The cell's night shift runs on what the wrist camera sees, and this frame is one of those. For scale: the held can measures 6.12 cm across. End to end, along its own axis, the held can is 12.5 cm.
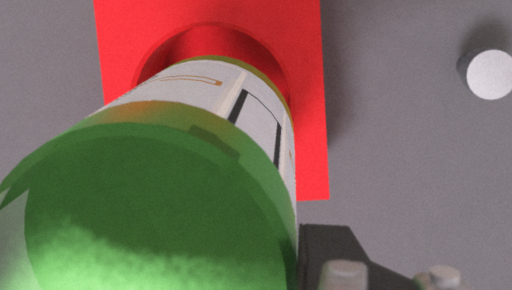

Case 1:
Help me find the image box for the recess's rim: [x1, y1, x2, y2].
[133, 26, 290, 181]

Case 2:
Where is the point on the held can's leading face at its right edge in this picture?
[288, 136]

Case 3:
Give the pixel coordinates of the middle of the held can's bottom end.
[213, 135]

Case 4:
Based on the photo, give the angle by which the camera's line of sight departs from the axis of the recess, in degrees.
12

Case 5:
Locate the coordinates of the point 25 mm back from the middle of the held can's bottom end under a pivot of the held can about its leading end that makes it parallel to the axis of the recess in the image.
[205, 151]

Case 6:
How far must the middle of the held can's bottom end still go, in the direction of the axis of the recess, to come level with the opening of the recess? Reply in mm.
Hard to tell when looking along the axis: roughly 32 to 60 mm. A look from the side would settle it.

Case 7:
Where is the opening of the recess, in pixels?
[211, 105]

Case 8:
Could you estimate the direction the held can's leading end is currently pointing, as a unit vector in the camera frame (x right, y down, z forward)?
[0.06, -0.17, 0.98]

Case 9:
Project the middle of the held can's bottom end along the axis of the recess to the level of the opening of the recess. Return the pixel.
[222, 116]

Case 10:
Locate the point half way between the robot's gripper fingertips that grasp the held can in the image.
[141, 268]

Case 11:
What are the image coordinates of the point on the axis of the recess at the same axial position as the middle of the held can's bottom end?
[201, 122]

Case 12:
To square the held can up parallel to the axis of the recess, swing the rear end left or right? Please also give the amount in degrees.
1° right

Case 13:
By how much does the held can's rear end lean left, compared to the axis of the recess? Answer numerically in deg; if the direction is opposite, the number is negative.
1

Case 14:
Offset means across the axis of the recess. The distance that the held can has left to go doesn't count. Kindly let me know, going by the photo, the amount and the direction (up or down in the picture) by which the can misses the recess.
Down, 4.9 mm

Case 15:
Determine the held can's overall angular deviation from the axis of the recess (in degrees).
1
